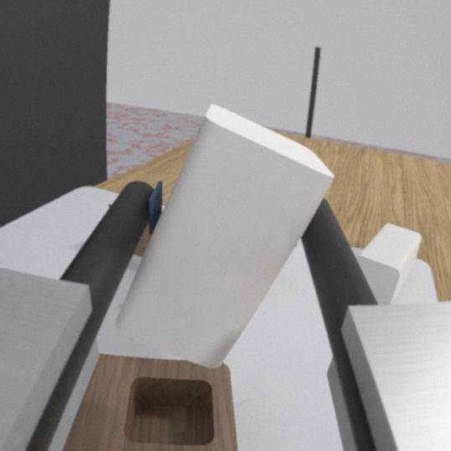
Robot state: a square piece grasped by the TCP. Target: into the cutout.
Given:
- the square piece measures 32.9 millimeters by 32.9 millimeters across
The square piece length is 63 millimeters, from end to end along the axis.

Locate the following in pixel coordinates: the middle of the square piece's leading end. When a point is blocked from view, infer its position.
(174, 318)
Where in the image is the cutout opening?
(170, 409)
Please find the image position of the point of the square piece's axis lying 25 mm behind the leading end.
(207, 256)
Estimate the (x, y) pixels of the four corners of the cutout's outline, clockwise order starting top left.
(132, 376), (211, 380), (215, 445), (122, 440)
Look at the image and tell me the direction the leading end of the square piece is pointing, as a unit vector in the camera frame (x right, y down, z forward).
[-0.42, 0.89, 0.19]
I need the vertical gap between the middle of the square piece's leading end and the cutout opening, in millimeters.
52
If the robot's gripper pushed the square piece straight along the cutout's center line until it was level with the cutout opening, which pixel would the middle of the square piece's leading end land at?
(175, 410)
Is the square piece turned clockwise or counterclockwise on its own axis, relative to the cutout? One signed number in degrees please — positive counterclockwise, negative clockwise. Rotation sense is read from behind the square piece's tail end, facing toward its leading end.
-5
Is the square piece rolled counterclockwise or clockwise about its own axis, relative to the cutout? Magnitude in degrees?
5° clockwise
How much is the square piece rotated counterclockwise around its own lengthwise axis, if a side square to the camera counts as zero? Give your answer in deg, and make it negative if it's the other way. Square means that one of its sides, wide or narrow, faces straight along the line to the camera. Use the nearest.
+9
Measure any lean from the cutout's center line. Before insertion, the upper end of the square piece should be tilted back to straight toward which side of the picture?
Left
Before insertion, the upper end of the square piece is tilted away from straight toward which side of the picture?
Right
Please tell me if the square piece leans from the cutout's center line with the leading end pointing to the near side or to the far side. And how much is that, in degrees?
1° to the near side
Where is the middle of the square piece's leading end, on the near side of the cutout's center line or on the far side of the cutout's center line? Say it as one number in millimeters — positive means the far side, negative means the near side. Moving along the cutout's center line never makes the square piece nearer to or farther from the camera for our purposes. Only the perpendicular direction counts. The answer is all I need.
-1
